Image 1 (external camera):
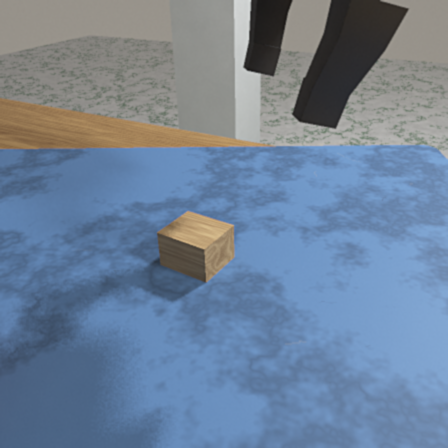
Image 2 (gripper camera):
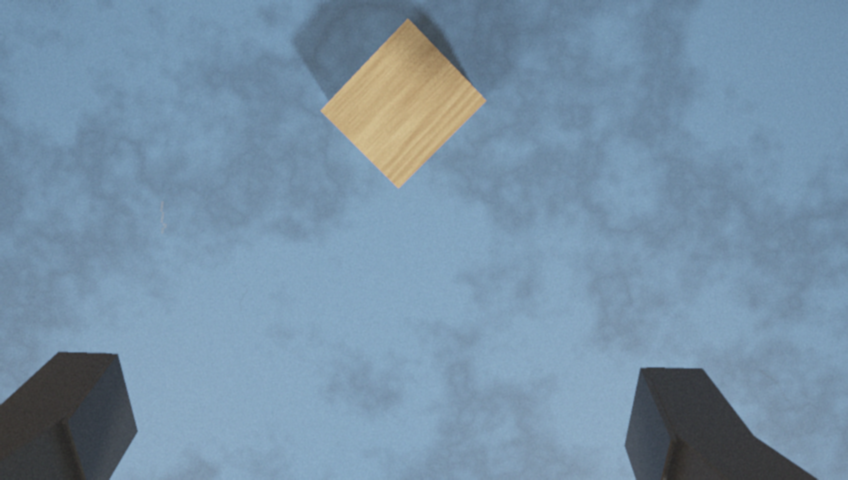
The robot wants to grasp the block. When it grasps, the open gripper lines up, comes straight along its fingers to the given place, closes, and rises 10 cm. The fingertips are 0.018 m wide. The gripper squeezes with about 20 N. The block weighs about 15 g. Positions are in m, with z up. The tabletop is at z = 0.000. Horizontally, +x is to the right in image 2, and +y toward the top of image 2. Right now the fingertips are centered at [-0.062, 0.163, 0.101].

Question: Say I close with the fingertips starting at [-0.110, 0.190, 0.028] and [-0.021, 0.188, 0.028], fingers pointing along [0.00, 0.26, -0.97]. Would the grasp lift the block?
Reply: No.
